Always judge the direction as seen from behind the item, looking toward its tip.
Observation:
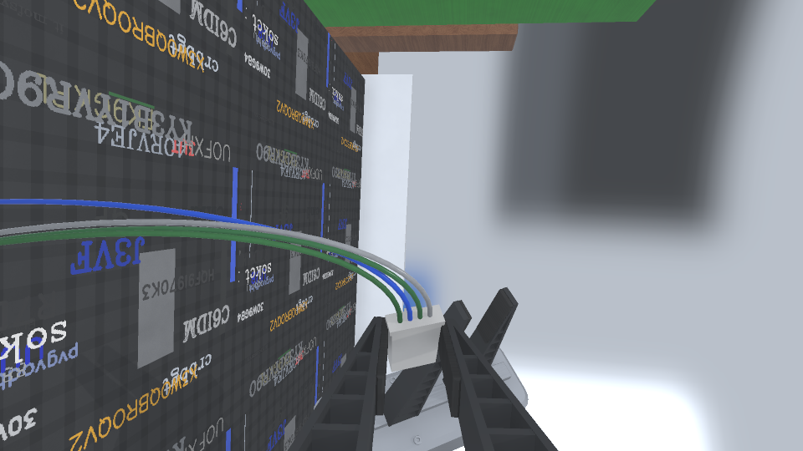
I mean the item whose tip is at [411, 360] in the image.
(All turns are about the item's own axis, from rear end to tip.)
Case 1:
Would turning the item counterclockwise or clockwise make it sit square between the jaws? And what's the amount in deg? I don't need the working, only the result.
15 deg clockwise
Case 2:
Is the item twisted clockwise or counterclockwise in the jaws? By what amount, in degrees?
15 deg counterclockwise
